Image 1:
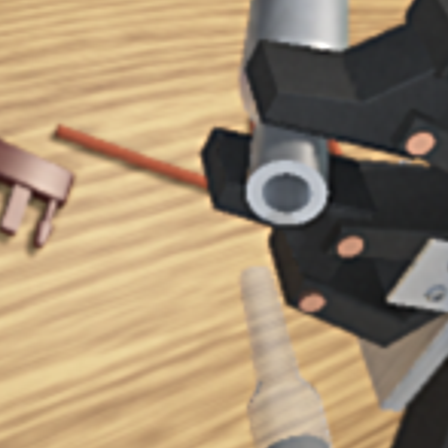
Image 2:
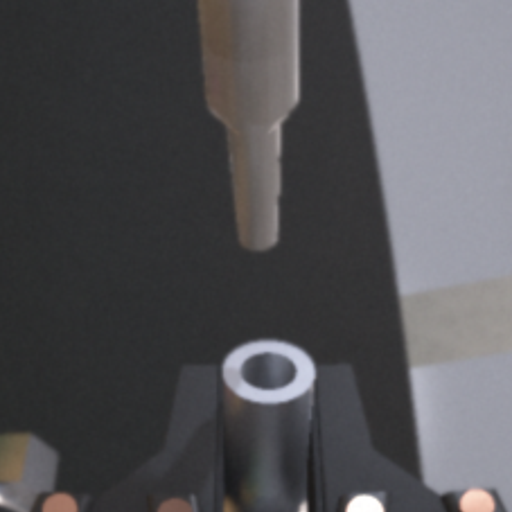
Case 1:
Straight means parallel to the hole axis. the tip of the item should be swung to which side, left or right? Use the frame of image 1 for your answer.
right
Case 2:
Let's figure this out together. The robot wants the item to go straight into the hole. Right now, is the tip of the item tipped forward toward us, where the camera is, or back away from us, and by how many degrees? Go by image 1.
Forward toward us, 8 degrees.
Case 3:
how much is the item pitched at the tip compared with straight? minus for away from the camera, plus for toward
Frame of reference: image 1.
+8°
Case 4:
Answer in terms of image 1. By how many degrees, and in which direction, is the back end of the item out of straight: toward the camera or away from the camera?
8°, away from the camera
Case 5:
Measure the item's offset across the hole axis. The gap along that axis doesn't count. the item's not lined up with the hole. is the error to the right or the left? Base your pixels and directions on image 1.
to the left
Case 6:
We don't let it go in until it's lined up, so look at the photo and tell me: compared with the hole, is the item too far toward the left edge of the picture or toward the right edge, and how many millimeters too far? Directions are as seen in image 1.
Toward the left edge, 3.6 mm
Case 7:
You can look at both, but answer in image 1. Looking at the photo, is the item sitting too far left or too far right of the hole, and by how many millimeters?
Too far left, 3.6 mm
